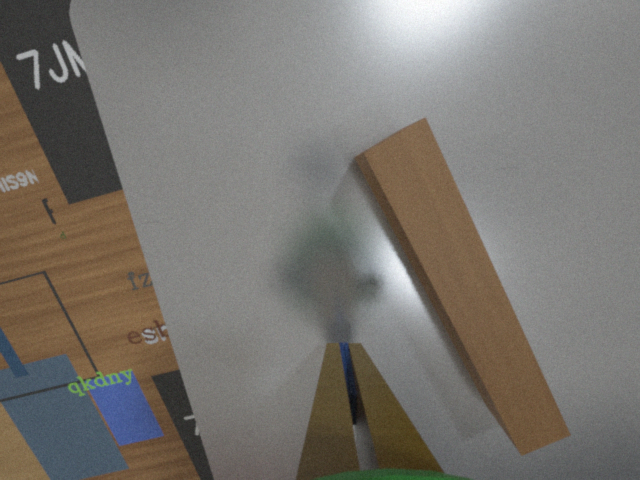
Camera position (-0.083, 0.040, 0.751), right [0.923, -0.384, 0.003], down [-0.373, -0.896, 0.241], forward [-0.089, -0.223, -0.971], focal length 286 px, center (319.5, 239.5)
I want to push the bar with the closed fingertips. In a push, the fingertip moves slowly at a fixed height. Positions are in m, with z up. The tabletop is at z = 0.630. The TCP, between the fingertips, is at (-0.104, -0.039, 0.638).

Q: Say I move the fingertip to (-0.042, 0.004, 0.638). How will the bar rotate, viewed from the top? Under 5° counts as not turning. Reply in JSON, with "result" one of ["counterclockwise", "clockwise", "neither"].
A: {"result": "clockwise"}

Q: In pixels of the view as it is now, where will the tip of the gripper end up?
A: (448, 215)

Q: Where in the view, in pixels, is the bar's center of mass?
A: (463, 297)

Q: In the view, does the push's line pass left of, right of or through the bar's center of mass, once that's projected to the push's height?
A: Left of it
